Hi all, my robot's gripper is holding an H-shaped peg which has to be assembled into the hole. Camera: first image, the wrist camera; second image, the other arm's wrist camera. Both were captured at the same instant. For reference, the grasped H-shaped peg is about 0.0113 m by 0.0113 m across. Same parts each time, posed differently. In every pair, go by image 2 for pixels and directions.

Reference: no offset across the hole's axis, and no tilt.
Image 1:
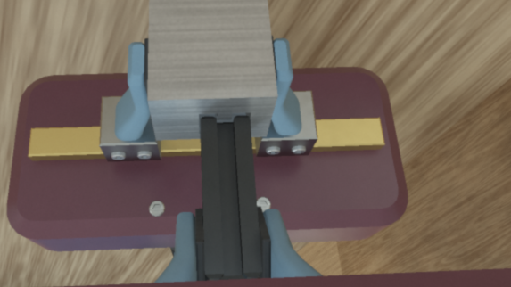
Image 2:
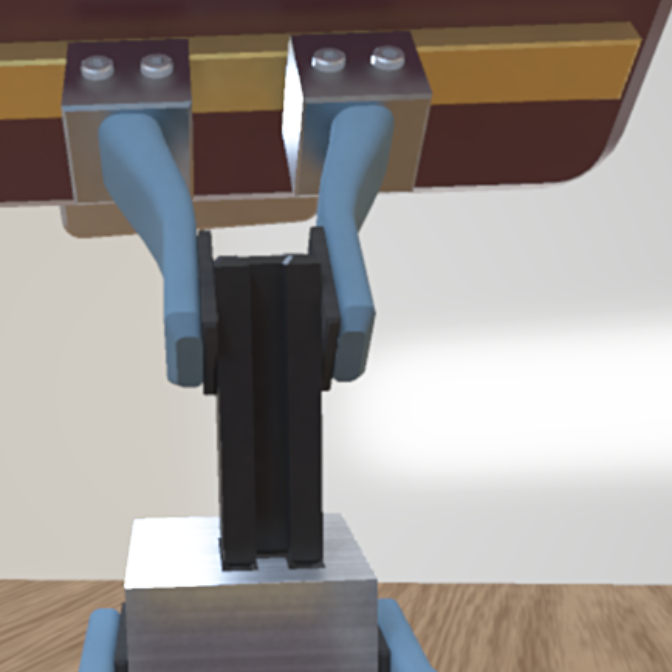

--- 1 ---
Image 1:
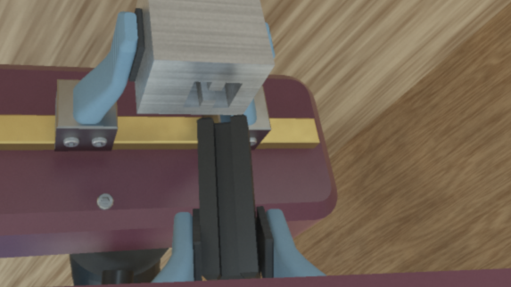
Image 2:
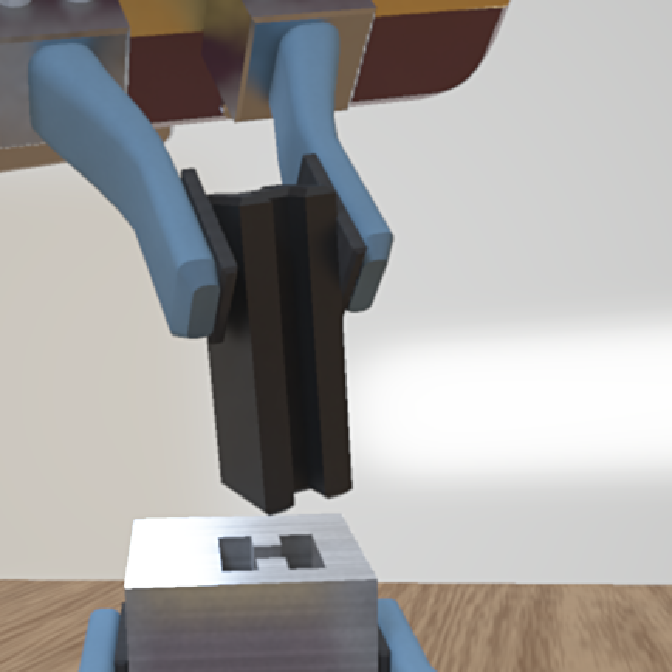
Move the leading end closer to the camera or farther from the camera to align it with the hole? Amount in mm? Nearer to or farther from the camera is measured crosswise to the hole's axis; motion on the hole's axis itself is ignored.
0.3 mm farther
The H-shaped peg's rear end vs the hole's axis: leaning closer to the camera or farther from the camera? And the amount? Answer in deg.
6° closer
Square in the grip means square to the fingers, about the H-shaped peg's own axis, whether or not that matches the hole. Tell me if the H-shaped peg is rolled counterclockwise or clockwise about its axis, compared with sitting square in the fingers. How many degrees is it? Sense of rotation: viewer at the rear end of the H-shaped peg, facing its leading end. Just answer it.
8° counterclockwise
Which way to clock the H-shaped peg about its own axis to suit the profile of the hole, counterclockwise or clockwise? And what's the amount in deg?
23° clockwise
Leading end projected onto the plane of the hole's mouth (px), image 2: (286, 552)

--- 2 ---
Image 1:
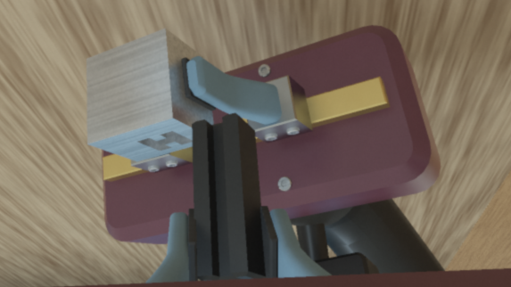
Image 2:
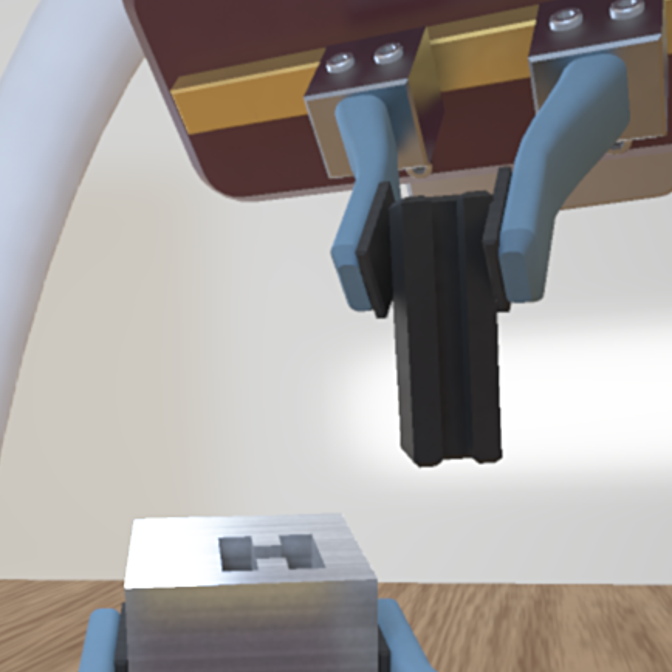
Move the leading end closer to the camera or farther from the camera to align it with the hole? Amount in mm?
20.7 mm closer
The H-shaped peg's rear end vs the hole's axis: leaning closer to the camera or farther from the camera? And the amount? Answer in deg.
3° farther
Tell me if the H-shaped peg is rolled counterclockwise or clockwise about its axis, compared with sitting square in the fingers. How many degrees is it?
25° counterclockwise
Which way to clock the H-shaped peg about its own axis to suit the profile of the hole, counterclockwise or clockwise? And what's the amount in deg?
4° counterclockwise
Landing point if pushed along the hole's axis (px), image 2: (448, 504)

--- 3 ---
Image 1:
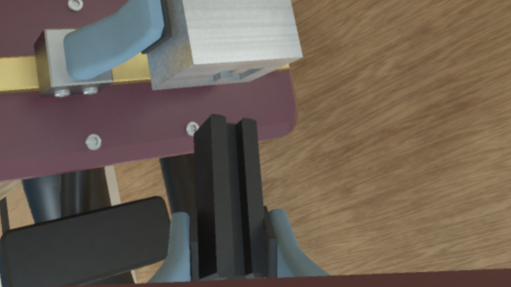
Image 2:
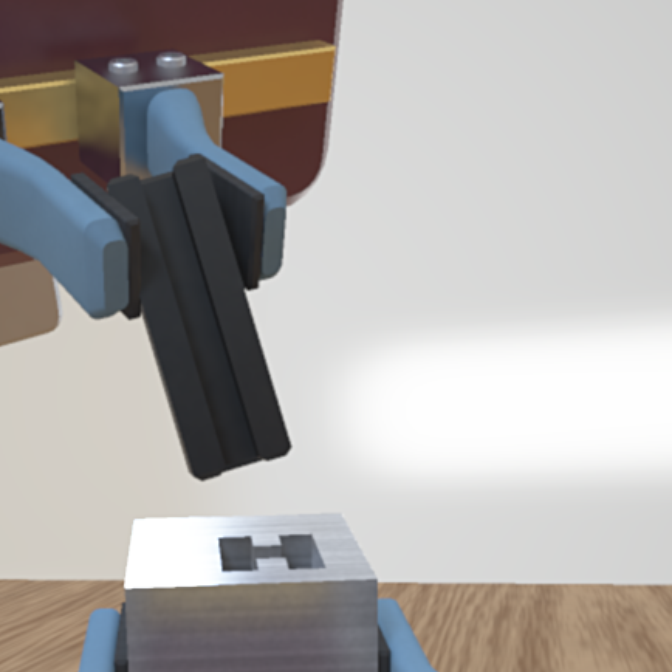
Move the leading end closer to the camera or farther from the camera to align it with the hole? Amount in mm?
2.1 mm farther
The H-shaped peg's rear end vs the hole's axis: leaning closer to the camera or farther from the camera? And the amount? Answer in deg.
11° farther
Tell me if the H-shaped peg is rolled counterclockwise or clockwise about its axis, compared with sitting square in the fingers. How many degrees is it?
21° clockwise
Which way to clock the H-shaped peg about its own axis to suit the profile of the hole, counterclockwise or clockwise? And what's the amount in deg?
4° clockwise
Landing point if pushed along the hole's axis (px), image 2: (242, 558)

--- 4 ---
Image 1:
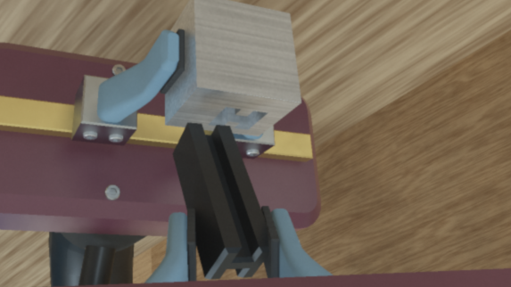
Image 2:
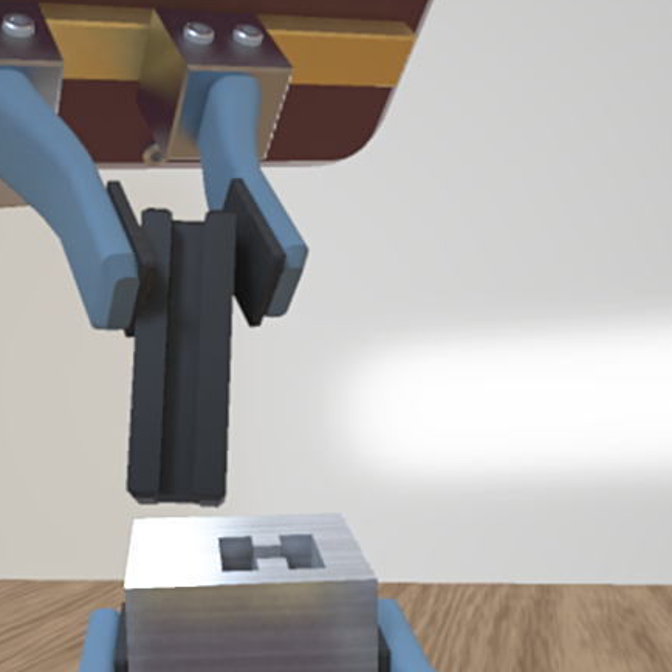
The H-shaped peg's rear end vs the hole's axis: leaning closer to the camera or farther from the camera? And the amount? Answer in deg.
22° farther
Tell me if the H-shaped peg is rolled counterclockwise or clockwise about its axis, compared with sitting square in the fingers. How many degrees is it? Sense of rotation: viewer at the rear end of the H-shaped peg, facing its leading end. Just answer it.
22° clockwise
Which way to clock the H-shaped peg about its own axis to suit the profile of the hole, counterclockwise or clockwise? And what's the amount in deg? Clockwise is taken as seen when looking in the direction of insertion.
2° counterclockwise
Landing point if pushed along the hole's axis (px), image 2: (179, 554)
